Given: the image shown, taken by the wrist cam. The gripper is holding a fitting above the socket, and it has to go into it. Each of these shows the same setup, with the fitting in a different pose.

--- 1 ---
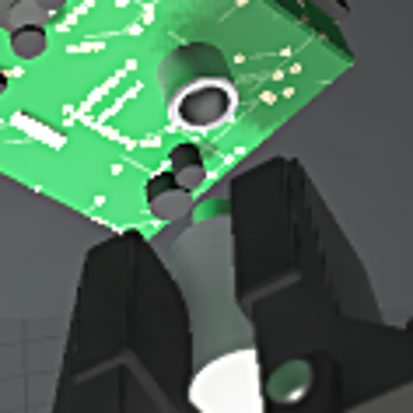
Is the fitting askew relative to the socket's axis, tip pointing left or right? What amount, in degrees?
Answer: right, 5°
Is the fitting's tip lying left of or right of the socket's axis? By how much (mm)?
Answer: left, 3.6 mm
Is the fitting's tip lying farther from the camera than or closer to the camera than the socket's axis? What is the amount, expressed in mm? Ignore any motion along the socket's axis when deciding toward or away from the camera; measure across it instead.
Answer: closer, 1.3 mm
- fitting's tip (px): (215, 214)
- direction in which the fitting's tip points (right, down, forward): [-0.12, -0.61, 0.78]

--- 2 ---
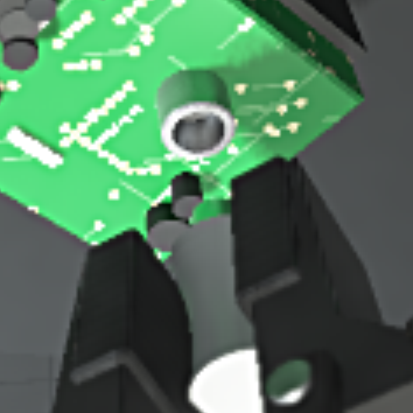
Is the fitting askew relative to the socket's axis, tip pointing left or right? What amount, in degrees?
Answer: 0°
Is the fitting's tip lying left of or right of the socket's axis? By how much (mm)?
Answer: 0.0 mm
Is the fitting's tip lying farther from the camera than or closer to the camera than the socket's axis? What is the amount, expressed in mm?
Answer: 0.0 mm
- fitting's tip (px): (215, 214)
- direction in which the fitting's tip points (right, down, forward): [-0.12, -0.61, 0.78]

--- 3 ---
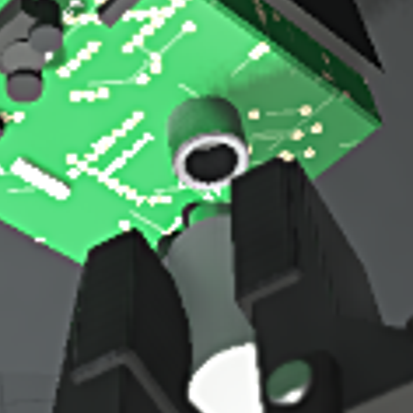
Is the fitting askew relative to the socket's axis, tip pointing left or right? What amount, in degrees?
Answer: left, 1°
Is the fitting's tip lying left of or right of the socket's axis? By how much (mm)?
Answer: left, 1.4 mm
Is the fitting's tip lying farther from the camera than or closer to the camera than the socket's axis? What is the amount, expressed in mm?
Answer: farther, 1.4 mm
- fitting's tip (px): (212, 218)
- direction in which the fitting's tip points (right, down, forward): [-0.13, -0.58, 0.81]

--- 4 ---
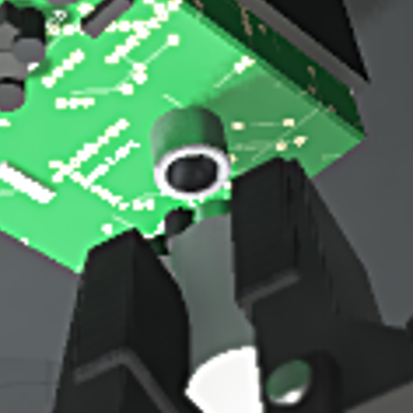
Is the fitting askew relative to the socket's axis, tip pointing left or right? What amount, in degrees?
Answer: 0°
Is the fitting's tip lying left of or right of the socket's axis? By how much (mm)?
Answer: right, 2.5 mm
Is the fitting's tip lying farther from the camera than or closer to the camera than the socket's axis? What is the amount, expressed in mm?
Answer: closer, 0.8 mm
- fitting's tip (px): (217, 215)
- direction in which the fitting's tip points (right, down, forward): [-0.10, -0.60, 0.79]

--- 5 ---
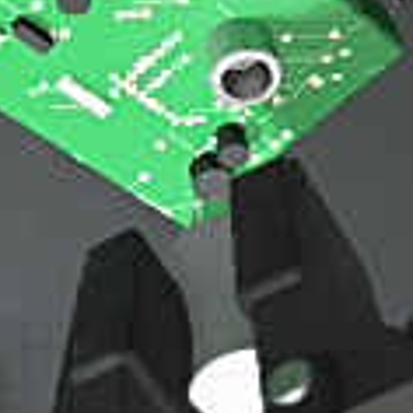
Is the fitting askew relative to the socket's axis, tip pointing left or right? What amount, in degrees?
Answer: 0°
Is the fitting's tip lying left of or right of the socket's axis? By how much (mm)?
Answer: left, 8.6 mm
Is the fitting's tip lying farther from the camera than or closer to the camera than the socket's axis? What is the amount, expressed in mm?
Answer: farther, 2.2 mm
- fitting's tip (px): (215, 214)
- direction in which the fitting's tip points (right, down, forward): [-0.12, -0.61, 0.78]
